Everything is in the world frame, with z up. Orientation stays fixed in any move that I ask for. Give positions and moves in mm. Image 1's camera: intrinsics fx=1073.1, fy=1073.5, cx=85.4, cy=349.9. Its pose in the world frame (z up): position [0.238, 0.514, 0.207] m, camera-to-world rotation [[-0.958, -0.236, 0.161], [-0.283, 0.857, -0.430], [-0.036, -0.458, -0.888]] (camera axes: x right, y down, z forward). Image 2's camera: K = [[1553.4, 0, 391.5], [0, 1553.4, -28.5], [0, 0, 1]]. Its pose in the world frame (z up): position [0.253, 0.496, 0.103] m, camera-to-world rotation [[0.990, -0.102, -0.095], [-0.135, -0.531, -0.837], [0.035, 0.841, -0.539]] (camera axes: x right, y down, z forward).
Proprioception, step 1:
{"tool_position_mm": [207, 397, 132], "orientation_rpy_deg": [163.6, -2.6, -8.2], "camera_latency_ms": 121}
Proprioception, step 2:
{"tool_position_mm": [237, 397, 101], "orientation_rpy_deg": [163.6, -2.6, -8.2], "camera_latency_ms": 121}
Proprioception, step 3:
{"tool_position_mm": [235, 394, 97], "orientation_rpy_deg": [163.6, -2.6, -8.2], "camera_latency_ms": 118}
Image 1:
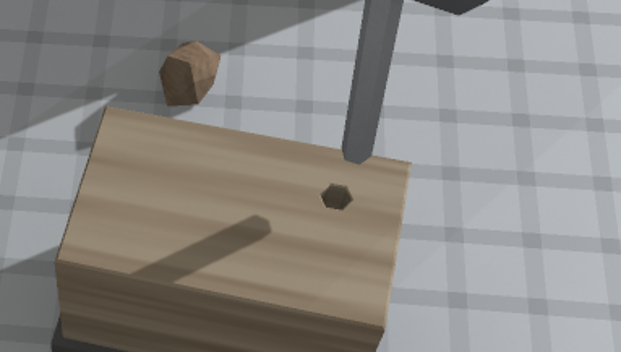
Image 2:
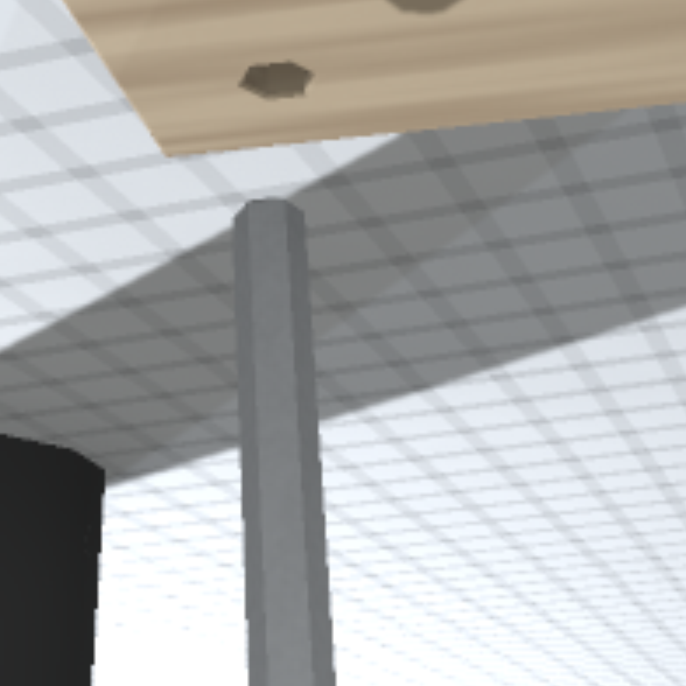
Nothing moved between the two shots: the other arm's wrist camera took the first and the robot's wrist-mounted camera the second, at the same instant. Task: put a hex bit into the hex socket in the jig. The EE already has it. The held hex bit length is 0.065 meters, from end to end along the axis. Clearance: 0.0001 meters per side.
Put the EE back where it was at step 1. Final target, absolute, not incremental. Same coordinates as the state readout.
[207, 397, 132]

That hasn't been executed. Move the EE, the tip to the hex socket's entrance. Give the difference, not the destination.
[1, 3, -9]

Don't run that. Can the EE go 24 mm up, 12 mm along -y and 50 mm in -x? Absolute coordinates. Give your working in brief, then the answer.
Now at [235, 394, 97]
Move by [-50, -12, 24]
x: 235 - 50 = 185
y: 394 - 12 = 382
z: 97 + 24 = 121
=> [185, 382, 121]
